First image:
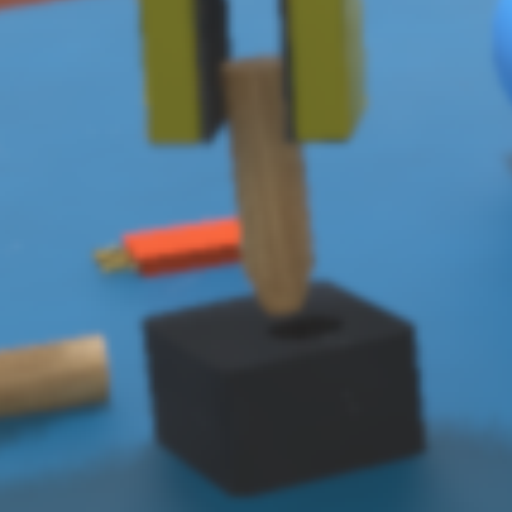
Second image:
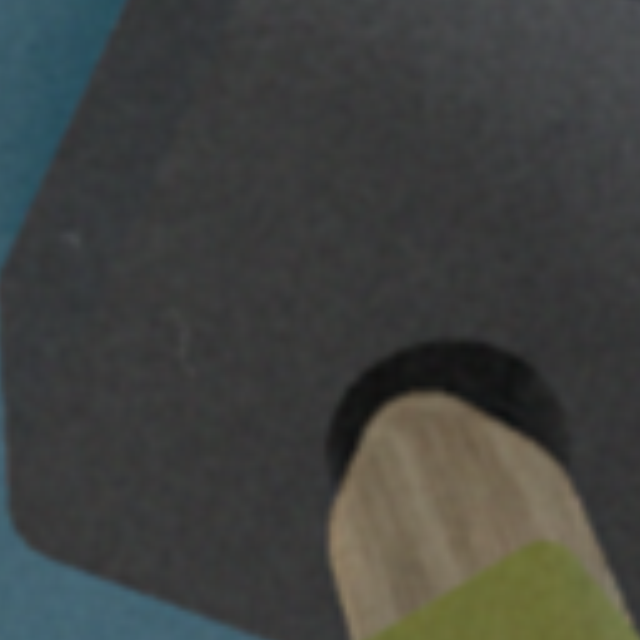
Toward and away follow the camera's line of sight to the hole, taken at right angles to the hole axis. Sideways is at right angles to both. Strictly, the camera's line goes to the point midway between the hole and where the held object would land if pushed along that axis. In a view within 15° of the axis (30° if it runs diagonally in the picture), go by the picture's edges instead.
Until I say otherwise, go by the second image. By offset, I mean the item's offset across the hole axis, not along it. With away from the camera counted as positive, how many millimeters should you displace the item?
2.4 mm

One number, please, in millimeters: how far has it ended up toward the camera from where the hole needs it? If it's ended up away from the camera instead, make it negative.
+2.4 mm

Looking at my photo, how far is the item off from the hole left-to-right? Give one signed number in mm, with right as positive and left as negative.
-0.8 mm
